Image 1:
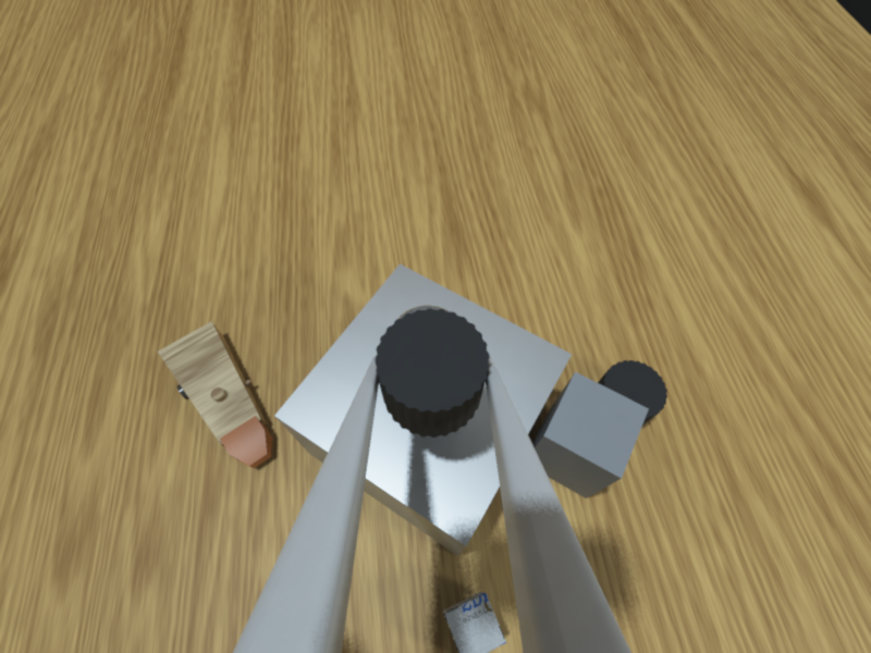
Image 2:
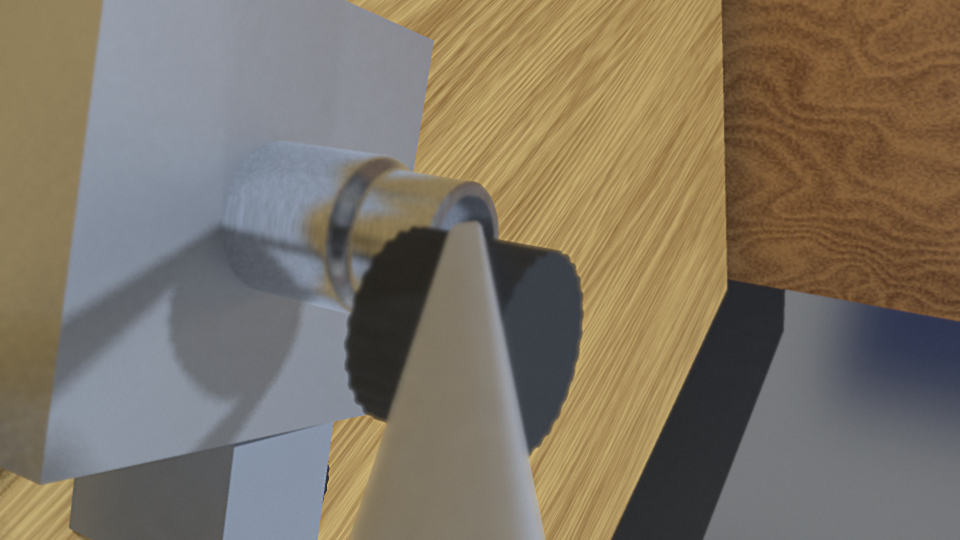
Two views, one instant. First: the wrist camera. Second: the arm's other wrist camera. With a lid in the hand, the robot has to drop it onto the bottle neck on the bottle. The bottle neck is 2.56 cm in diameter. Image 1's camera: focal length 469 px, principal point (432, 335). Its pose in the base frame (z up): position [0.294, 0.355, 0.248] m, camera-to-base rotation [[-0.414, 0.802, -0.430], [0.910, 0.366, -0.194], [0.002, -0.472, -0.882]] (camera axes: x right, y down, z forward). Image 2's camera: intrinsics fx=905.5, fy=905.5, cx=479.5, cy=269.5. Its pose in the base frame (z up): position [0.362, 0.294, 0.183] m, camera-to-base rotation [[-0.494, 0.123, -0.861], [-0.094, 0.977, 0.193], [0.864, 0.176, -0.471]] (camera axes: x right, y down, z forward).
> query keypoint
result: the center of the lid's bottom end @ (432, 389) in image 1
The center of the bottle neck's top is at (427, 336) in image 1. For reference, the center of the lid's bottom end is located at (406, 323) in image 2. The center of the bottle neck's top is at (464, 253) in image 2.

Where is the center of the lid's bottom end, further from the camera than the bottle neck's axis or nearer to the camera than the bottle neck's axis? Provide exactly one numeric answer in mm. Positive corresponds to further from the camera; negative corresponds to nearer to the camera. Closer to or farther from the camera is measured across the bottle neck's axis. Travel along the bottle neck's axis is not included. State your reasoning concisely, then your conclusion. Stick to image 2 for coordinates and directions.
Image 2: leading end at (406, 323), bottle neck at (464, 253)
Image 1: leading end at (432, 389), bottle neck at (427, 336)
Let g be the gap along the axis, d the offset away from image 2's camera, and s the offset downward in image 2
s ≈ 13.5 mm
In image 2 it looks -7.1 mm out along the axis: 0.87 g + 0.49 d - 0.02 s = -7.1
In image 1 it looks 1.2 mm across the axis (right is positive): 0.64 d + 0.77 s = 1.2
Solving: g = 0.2 mm, d = -14.4 mm
=> -14.4

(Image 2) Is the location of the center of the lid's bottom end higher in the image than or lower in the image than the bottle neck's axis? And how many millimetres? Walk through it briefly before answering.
Leading end at (406, 323), bottle neck at (464, 253)
Gap along the axis ≈ 0.1 mm
Pushed straight on, it lands at (405, 323)
Its miss has a component of 80.2 px toward the bottom of the picture
Scale that way ≈ 5.93 px/mm
Offset = 80.2 / 5.93 = 13.5 mm
=> Lower, 13.5 mm
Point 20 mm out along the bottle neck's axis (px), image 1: (427, 305)
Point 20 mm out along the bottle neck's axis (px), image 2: (568, 274)
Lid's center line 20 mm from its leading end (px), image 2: (515, 350)
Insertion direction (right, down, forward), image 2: [-0.86, -0.18, 0.47]
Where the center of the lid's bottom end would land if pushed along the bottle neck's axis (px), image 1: (432, 389)

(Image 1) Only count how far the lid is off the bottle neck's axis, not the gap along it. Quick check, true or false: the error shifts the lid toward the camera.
True

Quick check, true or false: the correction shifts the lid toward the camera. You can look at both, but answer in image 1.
False
